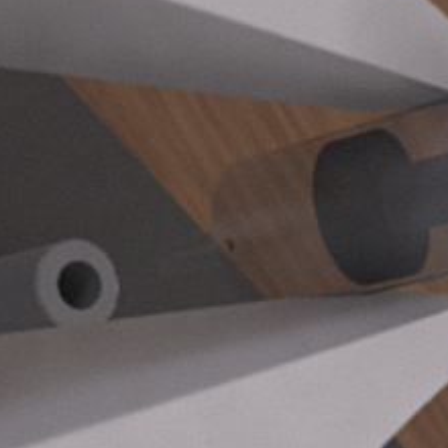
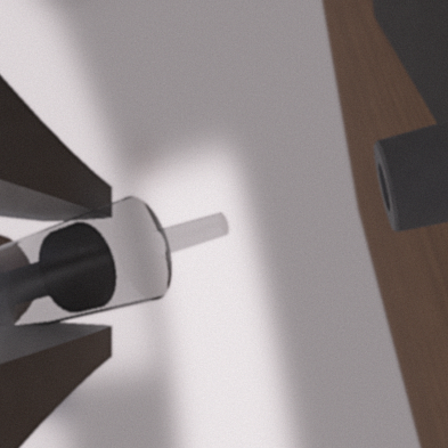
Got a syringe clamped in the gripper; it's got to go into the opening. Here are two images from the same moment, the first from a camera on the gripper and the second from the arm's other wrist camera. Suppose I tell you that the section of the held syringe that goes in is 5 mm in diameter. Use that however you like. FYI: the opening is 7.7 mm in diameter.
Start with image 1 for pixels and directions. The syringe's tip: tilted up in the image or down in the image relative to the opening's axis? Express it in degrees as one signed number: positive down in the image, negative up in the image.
1
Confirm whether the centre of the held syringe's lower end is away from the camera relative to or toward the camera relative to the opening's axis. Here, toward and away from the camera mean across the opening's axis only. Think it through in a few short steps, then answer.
Image 1: tip at (166, 260), opening at (79, 285)
Image 2: tip at (224, 223), opening at (384, 187)
Let g be the gap along the axis, d the offset away from image 1's camera, and s the offset downward in image 1
s ≈ -0.6 mm
In image 1 it looks 11.1 mm out along the axis: 0.6 g + 0.8 d = 11.1
In image 2 it looks 23.5 mm out along the axis: 1.0 g + 0.08 d + 0.02 s = 23.5
Solving: g = 23.8 mm, d = -4.0 mm
So: toward
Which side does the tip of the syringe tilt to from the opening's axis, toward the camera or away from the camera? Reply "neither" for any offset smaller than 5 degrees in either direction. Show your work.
If it were straight, the syringe would be seen about 42° from end-on
It's seen about 50° from end-on
Its tail end leans 50 - 42 = 8° away from the camera, so its tip points toward the camera
So: toward
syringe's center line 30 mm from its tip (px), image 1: (358, 211)
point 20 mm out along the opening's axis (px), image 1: (170, 264)
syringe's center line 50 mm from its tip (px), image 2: (20, 285)
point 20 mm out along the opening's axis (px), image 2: (251, 219)
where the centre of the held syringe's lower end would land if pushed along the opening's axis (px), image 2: (386, 183)
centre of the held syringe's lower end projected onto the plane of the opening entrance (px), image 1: (55, 286)
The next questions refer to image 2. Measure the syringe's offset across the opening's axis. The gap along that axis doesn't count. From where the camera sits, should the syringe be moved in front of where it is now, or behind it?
behind
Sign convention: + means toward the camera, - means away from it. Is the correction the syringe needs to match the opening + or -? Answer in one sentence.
The correction is -.
